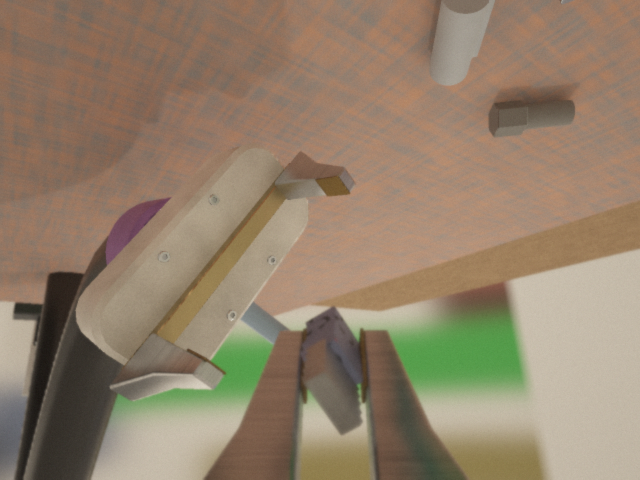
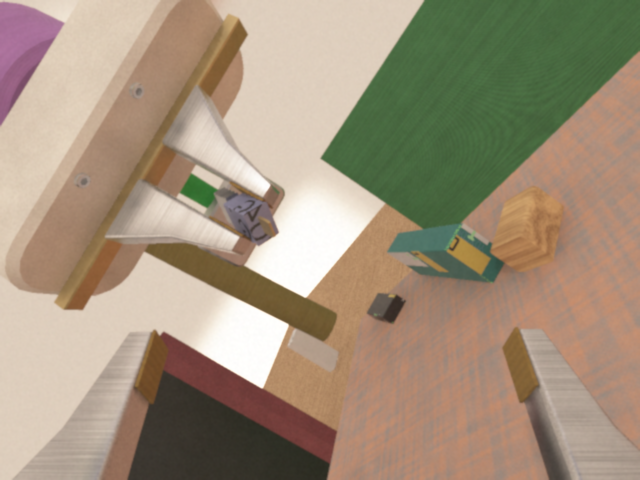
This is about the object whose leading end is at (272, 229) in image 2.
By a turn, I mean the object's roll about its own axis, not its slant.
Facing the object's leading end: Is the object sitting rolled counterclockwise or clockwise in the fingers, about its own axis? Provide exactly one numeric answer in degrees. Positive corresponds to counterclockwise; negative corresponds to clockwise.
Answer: -31
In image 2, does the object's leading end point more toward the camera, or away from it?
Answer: toward
